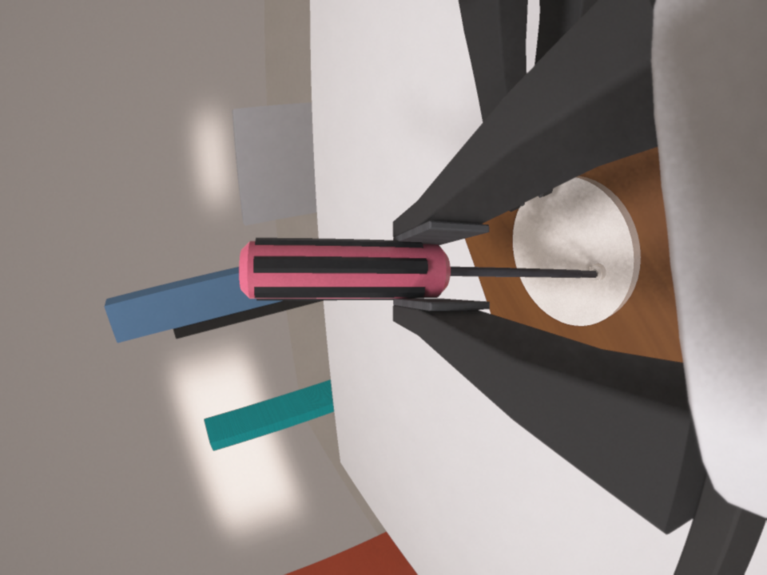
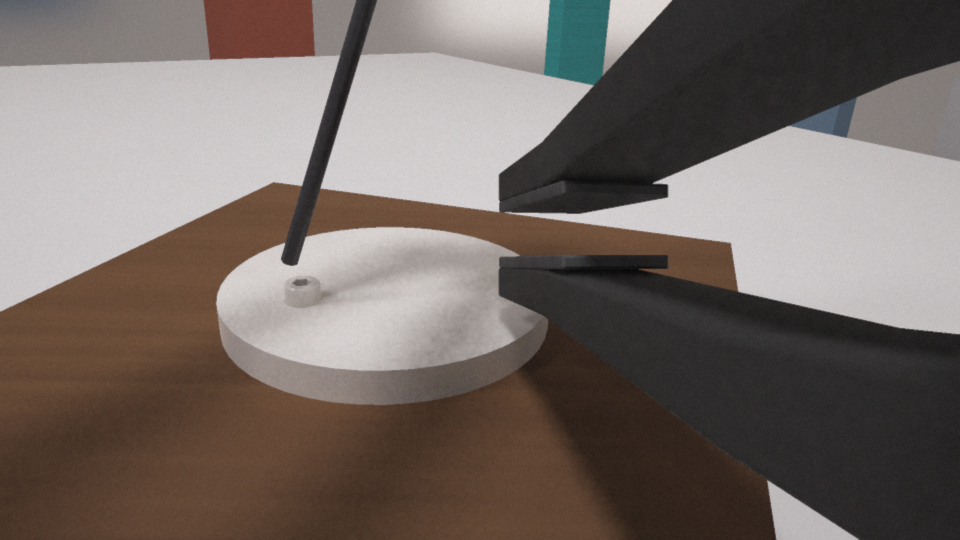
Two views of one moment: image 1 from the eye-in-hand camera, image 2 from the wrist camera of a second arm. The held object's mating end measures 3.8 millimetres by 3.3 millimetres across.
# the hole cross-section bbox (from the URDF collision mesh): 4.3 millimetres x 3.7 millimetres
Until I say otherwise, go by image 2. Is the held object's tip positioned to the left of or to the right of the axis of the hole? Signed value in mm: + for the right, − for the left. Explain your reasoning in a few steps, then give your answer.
Tip at (288, 263), hole at (301, 281)
Gap along the axis ≈ 6.3 mm
Pushed straight in, it lands at (290, 289)
Its miss has a component of 11.6 px to the left
Scale that way ≈ 4.67 px/mm
Offset = 11.6 / 4.67 = 2.5 mm
So: -2.5

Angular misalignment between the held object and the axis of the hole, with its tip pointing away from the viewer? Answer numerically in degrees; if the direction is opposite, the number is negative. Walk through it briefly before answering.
If it were straight, the held object would be seen about 67° from end-on
It's seen about 68° from end-on
Its rear end leans 68 - 67 = 1° away from the viewer, so its tip points toward the viewer
So: -1

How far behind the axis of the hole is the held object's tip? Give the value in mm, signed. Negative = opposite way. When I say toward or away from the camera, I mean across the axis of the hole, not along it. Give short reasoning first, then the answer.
Image 2: tip at (288, 263), hole at (301, 281)
Image 1: tip at (595, 274), hole at (594, 273)
Let g be the gap along the axis, d the offset away from image 2's camera, and s the offset to the right in image 2
s ≈ -2.5 mm
In image 2 it looks 4.3 mm out along the axis: 0.91 g + 0.42 d = 4.3
In image 1 it looks 0.5 mm across the axis (down is positive): 0.49 d - 0.87 s = 0.5
Solving: g = 6.3 mm, d = -3.4 mm
So: -3.4

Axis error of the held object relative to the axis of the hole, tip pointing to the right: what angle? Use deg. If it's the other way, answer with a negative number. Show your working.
Tip at (288, 263)
50 mm back along its center line: (356, 33)
If it were straight, that would be at (269, 16)
The difference has a component of 86.2 px to the right
At about 5.4 px/mm, that's 86.2 / 5.4 = 16.0 mm
Its rear end leans asin(16.0 / 50) = 19° that way, so its tip points to the left
So: -19

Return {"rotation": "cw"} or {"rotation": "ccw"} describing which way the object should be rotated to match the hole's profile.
{"rotation": "ccw"}

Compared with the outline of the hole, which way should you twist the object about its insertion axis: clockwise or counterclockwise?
Twist it counterclockwise.

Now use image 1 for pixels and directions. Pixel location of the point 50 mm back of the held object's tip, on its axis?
(505, 272)

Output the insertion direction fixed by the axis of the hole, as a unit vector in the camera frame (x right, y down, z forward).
[0.87, -0.23, 0.44]

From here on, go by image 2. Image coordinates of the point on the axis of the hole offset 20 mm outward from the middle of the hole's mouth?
(296, 196)

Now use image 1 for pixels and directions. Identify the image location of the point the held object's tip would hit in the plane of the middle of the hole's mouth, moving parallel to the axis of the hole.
(601, 271)

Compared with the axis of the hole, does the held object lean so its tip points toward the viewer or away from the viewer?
Toward

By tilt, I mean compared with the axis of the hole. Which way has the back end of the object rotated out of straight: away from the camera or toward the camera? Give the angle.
Away from the camera, 9°
